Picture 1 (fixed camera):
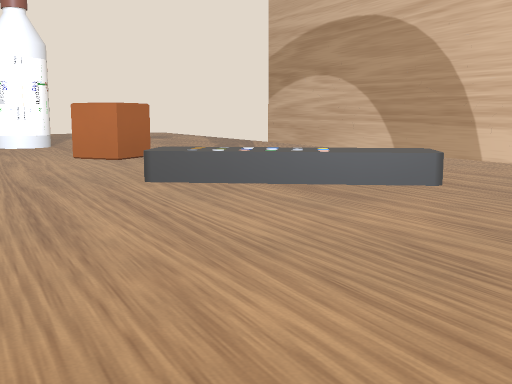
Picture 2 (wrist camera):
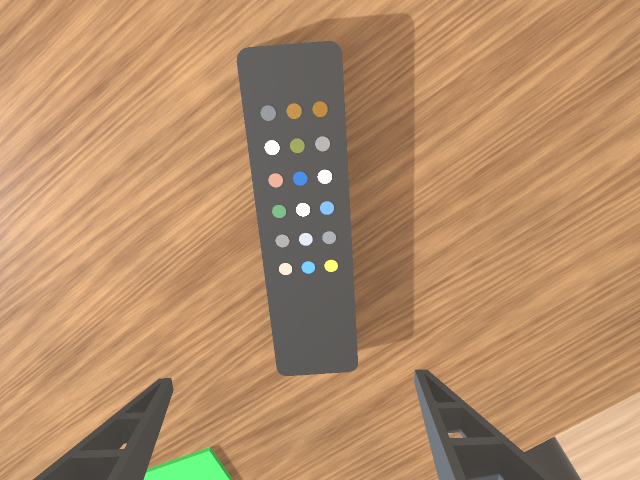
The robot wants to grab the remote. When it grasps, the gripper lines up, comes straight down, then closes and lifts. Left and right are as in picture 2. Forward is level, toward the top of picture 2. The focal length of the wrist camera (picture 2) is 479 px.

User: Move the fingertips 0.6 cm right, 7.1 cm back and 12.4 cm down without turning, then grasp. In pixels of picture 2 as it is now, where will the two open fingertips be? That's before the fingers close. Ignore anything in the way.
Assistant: [254, 344] and [376, 339]

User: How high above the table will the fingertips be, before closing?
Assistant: 0.4 cm

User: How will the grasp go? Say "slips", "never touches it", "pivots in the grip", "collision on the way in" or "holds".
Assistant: holds
